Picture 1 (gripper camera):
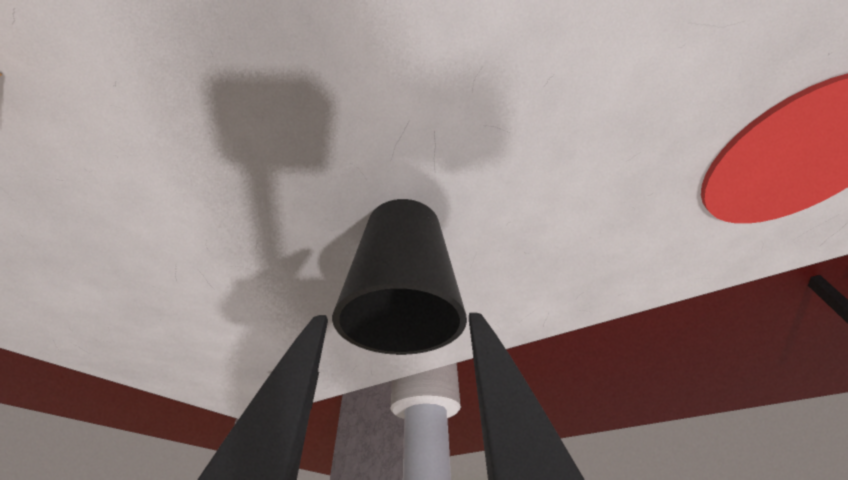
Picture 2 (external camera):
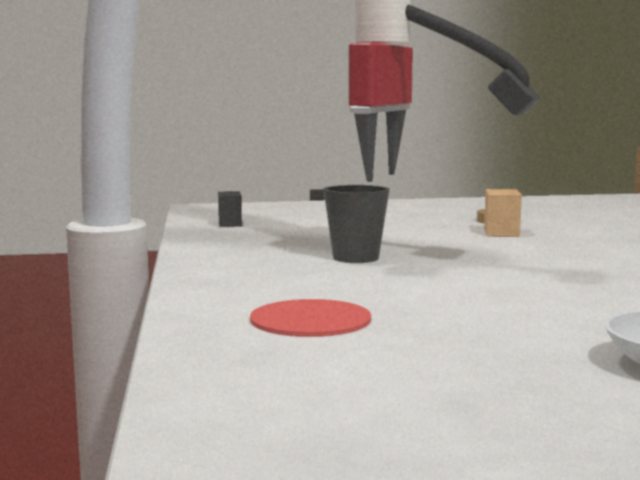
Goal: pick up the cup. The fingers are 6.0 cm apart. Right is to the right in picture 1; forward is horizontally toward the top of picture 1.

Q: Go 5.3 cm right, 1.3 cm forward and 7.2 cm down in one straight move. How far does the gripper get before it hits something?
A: About 1.6 cm
